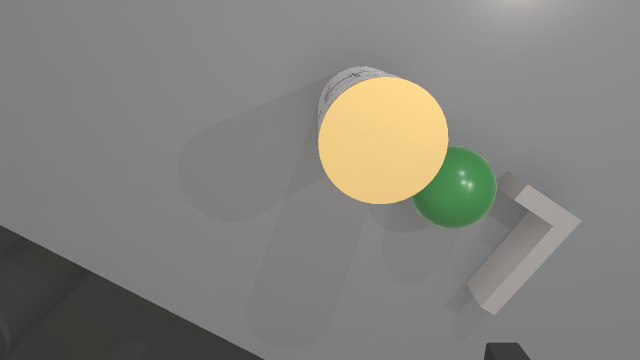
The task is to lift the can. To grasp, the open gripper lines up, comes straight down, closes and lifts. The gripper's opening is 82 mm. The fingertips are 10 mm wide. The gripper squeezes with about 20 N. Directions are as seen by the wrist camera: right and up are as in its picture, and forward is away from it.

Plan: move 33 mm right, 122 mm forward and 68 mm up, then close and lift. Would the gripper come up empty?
No

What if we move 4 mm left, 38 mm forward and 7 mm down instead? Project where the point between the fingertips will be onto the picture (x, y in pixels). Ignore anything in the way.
(307, 330)

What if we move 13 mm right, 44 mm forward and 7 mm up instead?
(355, 285)

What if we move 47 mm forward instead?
(318, 301)

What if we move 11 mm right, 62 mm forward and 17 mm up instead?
(346, 247)

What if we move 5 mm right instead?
(336, 358)

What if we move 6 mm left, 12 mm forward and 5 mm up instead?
(297, 321)
